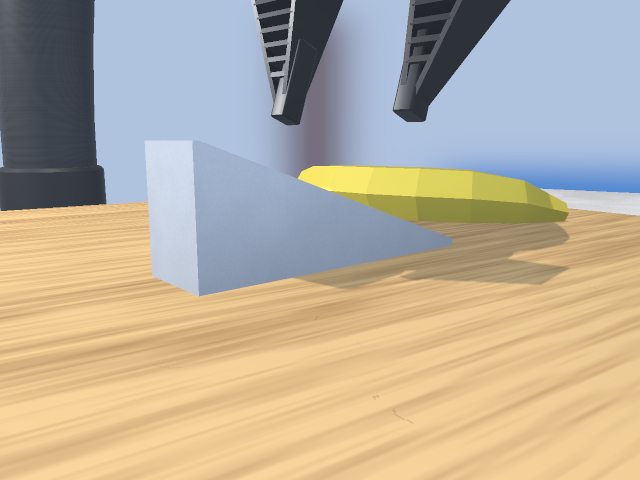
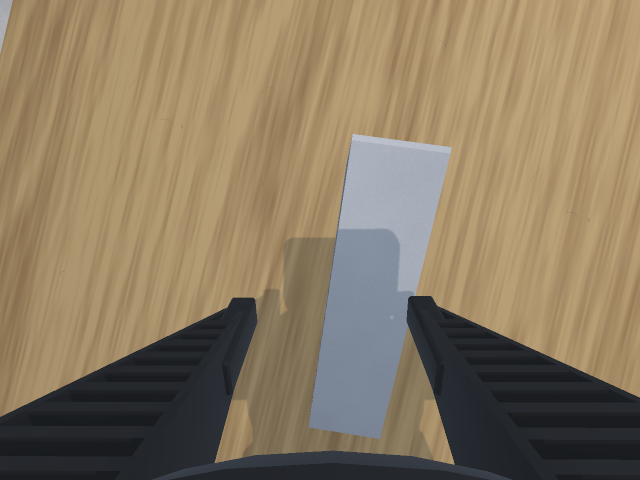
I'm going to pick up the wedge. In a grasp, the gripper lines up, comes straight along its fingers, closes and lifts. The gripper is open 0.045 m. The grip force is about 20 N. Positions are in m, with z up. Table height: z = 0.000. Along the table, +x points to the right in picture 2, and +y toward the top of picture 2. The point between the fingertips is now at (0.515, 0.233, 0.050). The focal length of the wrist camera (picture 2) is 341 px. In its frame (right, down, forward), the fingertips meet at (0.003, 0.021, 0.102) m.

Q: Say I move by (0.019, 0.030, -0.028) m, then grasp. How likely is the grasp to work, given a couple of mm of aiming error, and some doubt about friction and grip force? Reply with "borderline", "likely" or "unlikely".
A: likely

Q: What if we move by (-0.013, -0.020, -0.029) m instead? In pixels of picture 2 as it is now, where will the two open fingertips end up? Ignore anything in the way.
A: (238, 347) and (354, 347)

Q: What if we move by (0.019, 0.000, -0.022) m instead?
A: (321, 298) and (445, 297)

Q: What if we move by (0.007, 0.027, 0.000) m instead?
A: (280, 220) and (431, 218)

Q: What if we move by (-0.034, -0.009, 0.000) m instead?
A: (146, 338) and (293, 337)
